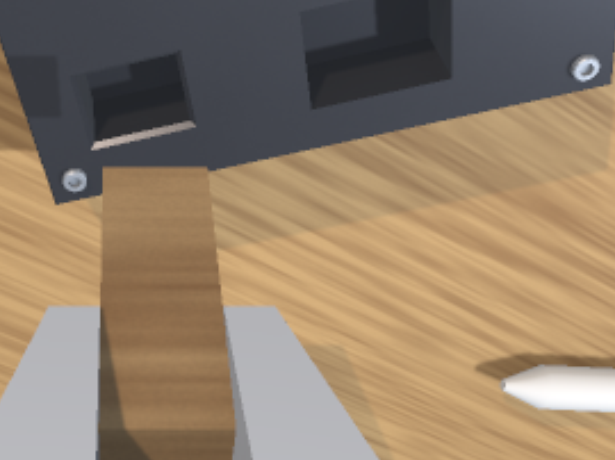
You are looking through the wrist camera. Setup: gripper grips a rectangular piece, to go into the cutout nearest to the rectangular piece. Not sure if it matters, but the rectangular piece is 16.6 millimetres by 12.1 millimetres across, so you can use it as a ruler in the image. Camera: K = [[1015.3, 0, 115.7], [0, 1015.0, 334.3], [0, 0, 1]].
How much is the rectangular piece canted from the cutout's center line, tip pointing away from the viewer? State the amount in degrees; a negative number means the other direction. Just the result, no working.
-1.7
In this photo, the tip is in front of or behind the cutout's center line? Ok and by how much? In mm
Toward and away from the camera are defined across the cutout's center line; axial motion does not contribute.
1.6 mm in front
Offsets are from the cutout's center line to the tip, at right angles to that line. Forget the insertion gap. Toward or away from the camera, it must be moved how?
Away from the camera
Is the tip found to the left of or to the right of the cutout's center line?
right
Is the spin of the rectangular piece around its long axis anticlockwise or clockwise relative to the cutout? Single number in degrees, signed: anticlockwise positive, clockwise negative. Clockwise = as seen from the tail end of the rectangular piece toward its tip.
-13.3
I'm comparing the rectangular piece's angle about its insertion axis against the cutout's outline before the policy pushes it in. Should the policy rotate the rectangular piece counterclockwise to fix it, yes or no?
Yes.
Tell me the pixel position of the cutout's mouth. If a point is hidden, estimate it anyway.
(134, 101)
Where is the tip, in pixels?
(154, 197)
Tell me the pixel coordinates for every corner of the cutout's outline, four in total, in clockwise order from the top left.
(75, 79), (176, 56), (190, 123), (94, 144)
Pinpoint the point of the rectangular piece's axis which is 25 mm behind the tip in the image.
(158, 302)
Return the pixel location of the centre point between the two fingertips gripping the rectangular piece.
(160, 342)
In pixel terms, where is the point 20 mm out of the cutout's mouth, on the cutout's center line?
(139, 160)
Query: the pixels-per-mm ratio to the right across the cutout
5.3
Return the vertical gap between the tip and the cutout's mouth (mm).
33.8
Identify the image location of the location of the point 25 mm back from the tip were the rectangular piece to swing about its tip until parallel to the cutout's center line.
(164, 298)
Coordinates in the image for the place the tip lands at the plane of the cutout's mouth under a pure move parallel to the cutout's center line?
(142, 93)
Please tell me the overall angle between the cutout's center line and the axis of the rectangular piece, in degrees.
2.8
